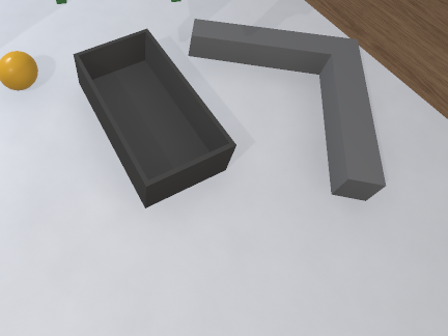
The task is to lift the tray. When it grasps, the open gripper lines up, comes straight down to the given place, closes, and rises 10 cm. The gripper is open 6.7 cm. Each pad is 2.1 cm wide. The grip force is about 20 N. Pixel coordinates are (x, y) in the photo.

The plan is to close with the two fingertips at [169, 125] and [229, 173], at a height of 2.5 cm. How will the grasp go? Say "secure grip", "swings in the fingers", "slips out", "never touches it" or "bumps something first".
secure grip
